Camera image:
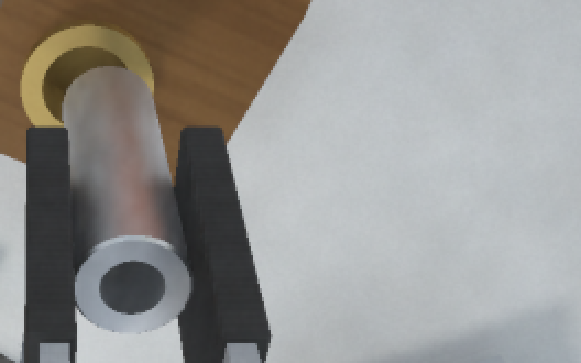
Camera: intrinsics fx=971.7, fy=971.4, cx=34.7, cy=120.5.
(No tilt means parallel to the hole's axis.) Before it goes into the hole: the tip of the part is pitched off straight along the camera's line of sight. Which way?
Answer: Toward the lens
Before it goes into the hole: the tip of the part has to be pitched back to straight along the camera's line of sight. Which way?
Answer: Away from the lens
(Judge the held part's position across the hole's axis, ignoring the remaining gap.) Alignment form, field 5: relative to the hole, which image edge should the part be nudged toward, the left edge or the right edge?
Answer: Left edge
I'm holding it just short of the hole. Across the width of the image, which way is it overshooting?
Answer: To the right.
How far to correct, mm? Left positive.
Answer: 3.1 mm
